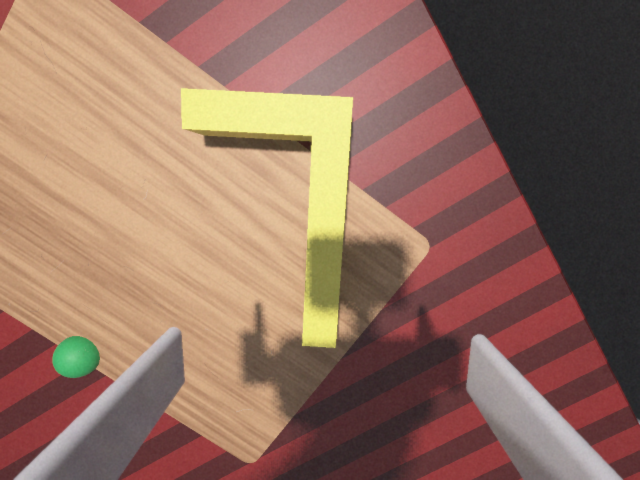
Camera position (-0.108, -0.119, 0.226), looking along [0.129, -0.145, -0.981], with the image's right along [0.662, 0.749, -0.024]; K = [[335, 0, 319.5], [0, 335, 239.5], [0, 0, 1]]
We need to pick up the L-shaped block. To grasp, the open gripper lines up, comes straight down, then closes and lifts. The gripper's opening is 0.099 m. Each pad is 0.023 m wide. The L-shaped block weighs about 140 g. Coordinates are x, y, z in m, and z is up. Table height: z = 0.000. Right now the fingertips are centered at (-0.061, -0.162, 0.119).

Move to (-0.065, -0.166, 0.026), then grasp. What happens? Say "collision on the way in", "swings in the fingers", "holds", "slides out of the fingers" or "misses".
holds
